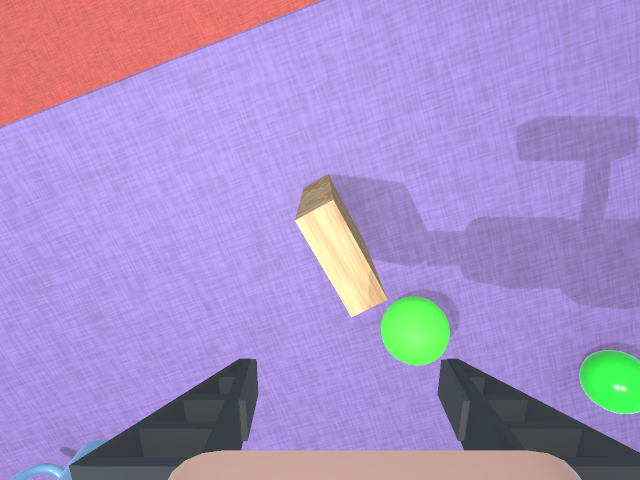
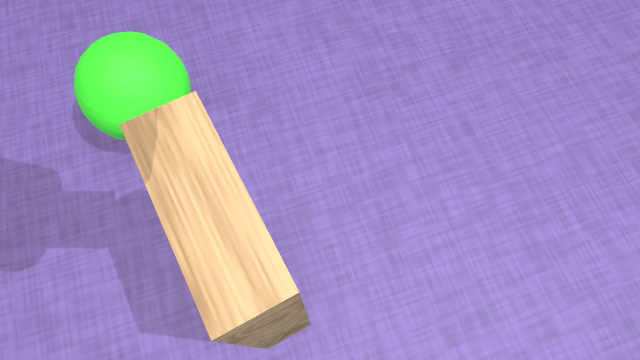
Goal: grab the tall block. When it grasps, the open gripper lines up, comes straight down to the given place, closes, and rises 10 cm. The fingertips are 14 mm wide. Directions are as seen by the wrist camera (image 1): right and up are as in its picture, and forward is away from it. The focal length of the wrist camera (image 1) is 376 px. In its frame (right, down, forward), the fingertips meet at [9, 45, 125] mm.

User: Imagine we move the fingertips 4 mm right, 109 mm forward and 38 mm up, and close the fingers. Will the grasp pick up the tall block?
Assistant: Yes.

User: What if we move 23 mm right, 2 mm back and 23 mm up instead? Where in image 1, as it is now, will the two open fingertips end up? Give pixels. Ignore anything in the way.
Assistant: [326, 308] and [510, 308]

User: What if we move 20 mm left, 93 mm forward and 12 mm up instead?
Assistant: [250, 296] and [354, 296]

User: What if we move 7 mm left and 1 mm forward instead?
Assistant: [236, 375] and [415, 375]

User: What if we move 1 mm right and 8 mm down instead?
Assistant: [260, 400] and [441, 400]
